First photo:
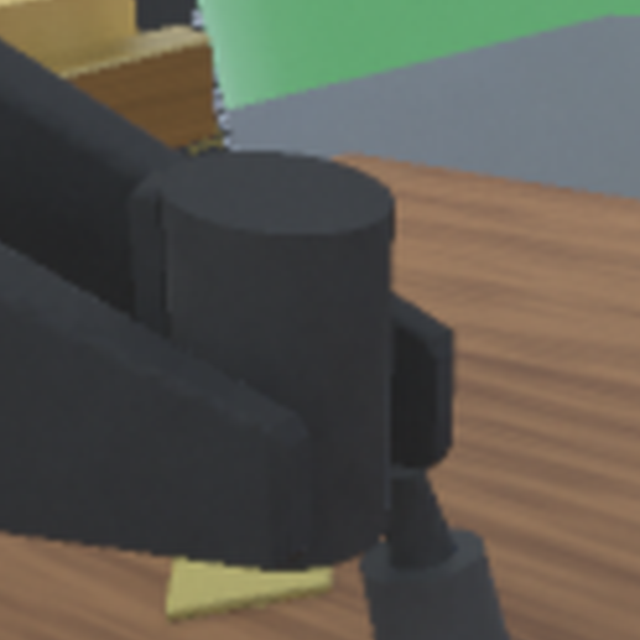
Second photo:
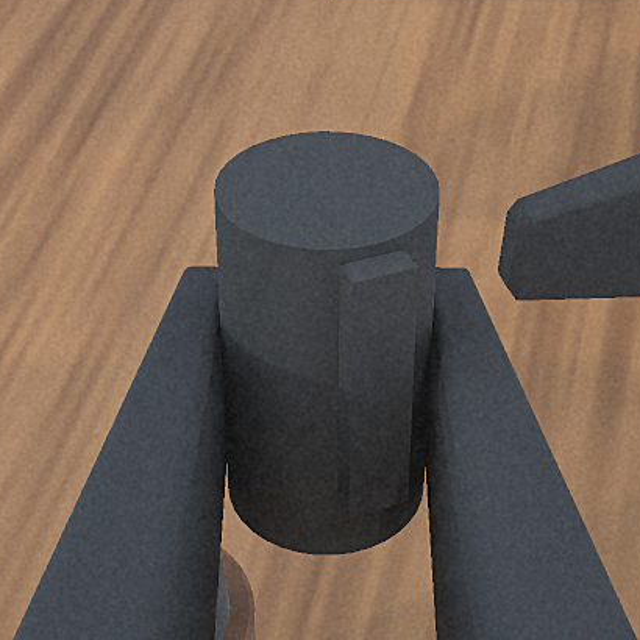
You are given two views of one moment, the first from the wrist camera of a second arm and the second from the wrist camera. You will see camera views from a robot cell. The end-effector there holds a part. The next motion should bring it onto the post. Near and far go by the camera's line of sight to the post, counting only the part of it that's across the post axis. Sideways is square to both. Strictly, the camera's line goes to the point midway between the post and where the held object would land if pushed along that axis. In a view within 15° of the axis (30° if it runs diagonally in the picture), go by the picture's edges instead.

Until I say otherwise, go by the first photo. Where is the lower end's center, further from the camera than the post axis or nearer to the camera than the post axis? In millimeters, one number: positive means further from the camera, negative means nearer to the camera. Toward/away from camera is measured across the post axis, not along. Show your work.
The first photo: lower end at (287, 520), post at (403, 470)
The second photo: lower end at (325, 483), post at (146, 489)
Let g be the gap along the axis, d the offset away from the first photo's camera, and s the offset to the right in the first photo
s ≈ -12.3 mm
In the first photo it looks -2.8 mm out along the axis: 0.92 g + 0.39 d + 0.01 s = -2.8
In the second photo it looks 17.3 mm across the axis (right is positive): -0.86 d - 0.5 s = 17.3
Solving: g = 2.6 mm, d = -13.0 mm
Final answer: -13.0

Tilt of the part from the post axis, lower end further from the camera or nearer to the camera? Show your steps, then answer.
If it were straight, the part would be seen about 66° from end-on
It's seen about 58° from end-on
Its back end leans 66 - 58 = 8° nearer to the camera, so its lower end points further from the camera
Final answer: further

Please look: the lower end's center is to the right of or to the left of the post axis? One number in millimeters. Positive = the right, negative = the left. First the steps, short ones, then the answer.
Lower end at (287, 520), post at (403, 470)
Gap along the axis ≈ 2.5 mm
Pushed straight on, it lands at (293, 542)
Its miss has a component of 124.2 px to the left
Scale that way ≈ 10.06 px/mm
Offset = 124.2 / 10.06 = 12.3 mm
Final answer: -12.3

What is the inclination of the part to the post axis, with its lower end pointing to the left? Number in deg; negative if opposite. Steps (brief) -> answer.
Lower end at (287, 520)
30 mm back along its center line: (281, 236)
If it were straight, that would be at (205, 224)
The difference has a component of 70.9 px to the right
At about 11.84 px/mm, that's 70.9 / 11.84 = 6.0 mm
Its back end leans asin(6.0 / 30) = 12° that way, so its lower end points to the left
Final answer: 12

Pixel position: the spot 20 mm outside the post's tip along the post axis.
(362, 293)

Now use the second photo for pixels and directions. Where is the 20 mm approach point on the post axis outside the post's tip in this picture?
(131, 369)

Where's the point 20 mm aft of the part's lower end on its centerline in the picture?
(326, 320)

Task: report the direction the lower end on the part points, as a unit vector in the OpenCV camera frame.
[0.00, 0.86, 0.51]

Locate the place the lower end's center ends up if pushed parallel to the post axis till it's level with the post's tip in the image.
(325, 496)
